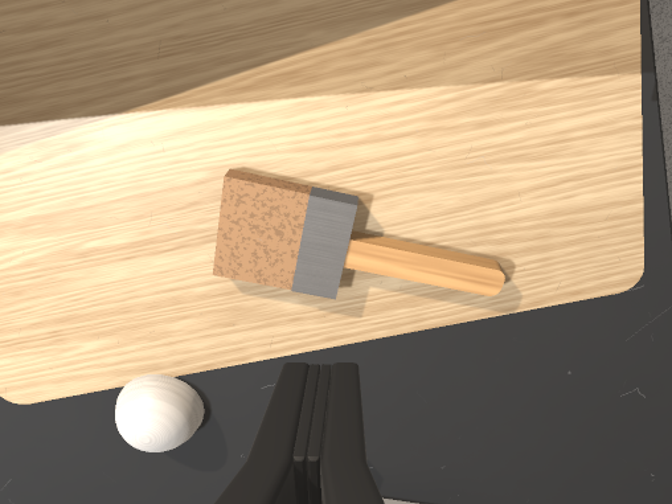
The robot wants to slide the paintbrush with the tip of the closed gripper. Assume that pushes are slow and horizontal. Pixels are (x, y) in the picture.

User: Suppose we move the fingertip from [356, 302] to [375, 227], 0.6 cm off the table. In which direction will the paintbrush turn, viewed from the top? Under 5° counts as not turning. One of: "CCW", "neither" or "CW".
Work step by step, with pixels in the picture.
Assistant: In the picture, it goes mostly up.
The center of mass is at [332, 245].
The push's line passes right of the center of mass.
Pushing up, right of the center of mass, turns it counterclockwise.
Answer: CCW
